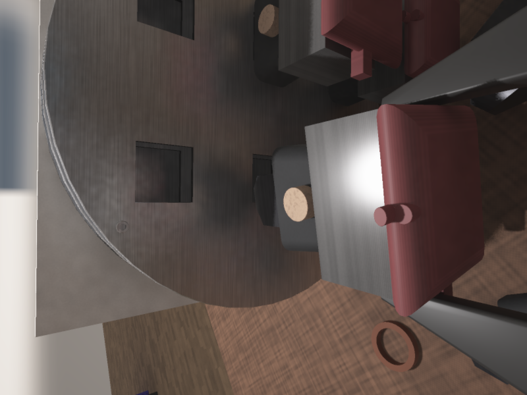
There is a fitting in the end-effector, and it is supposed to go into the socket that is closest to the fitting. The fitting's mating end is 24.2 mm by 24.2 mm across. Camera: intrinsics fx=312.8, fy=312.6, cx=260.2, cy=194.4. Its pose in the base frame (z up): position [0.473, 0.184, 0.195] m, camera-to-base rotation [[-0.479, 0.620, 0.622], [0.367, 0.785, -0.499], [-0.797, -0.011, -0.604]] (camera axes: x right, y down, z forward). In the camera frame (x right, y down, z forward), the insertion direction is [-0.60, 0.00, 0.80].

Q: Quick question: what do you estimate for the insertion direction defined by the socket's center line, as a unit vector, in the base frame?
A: [0.79, -0.62, 0.00]
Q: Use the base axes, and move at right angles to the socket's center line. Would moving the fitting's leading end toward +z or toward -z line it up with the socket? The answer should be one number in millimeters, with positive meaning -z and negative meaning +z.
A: 11.8
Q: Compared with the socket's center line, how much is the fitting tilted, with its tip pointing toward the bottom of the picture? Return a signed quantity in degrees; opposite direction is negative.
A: 0
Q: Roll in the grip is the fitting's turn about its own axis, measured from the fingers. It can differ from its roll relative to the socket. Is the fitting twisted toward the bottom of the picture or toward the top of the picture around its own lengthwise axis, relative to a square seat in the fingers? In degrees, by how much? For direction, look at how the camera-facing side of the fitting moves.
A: down, 10 degrees
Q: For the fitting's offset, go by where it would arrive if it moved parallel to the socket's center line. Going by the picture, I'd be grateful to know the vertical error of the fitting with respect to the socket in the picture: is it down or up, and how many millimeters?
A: Down, 9.6 mm
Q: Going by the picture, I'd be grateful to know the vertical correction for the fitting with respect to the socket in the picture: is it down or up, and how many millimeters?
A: Up, 9.6 mm
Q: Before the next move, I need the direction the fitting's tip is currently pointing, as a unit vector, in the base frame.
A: [0.78, -0.62, 0.00]
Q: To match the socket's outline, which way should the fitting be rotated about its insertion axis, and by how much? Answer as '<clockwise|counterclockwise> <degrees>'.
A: clockwise 10
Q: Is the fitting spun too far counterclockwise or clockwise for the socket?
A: Counterclockwise
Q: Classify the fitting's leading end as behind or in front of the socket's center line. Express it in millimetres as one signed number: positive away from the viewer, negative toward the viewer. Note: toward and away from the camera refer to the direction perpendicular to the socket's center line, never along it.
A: -12.3
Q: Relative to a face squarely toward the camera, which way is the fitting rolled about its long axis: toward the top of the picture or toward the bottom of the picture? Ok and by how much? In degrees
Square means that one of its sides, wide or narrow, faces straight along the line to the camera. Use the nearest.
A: down, 10 degrees
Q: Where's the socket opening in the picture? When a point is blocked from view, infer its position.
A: [271, 179]
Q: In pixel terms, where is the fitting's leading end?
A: [262, 196]
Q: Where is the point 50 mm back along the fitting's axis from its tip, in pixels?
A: [335, 197]
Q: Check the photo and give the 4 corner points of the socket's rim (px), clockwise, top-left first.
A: [252, 153], [288, 157], [288, 202], [252, 202]
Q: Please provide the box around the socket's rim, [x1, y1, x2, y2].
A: [252, 153, 288, 202]
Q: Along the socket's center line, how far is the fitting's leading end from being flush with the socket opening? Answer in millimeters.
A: 7.1 mm
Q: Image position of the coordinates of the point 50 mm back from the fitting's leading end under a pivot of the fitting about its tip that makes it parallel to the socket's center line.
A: [335, 196]
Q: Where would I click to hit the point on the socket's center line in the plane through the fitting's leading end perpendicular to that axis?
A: [279, 178]
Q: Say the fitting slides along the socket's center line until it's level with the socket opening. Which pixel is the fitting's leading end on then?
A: [254, 196]
